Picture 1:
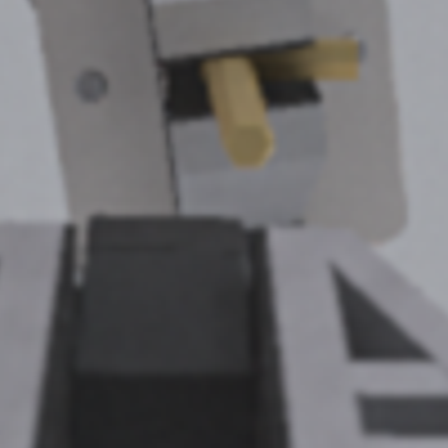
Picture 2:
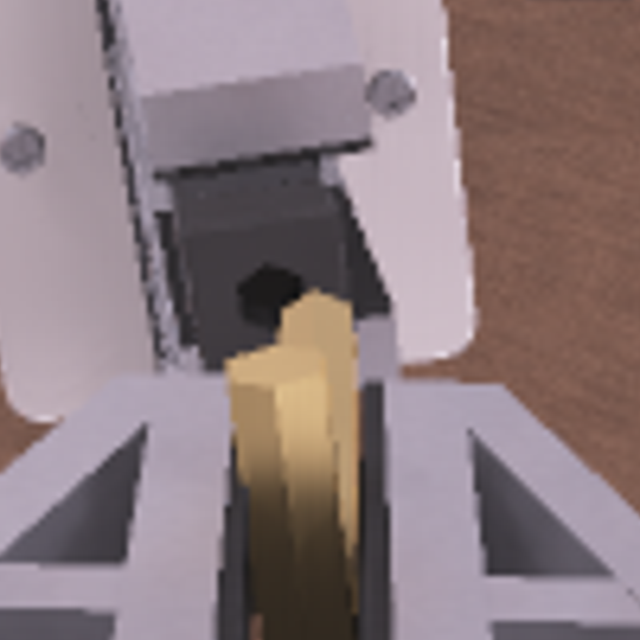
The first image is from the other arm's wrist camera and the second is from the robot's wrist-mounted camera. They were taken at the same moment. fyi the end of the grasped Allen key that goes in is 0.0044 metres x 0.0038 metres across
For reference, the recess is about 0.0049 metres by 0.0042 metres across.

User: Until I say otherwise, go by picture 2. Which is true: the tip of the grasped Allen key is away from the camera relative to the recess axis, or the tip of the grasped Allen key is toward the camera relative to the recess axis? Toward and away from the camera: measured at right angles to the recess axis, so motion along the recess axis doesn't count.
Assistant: Toward
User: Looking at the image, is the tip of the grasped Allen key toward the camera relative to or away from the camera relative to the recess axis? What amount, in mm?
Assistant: 6 mm toward
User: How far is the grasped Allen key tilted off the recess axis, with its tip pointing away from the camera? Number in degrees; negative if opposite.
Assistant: 0.0
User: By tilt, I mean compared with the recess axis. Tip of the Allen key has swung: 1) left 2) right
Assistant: 2
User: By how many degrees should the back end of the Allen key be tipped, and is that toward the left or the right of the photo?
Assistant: 7.2°, toward the right.
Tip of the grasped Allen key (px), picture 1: [248, 145]
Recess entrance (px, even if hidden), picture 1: [164, 280]
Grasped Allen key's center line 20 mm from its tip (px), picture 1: [235, 95]
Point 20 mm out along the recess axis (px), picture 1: [166, 176]
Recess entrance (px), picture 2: [272, 298]
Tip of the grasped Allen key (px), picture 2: [318, 325]
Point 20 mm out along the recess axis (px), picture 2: [305, 410]
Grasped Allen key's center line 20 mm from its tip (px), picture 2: [314, 479]
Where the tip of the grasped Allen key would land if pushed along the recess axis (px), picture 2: [274, 196]
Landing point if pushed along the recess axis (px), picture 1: [260, 268]
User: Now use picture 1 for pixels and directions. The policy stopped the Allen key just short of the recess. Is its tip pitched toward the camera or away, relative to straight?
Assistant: Its tip is pitched toward the camera.
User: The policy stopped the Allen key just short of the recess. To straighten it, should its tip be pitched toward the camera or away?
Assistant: Its tip should be pitched away from the camera.
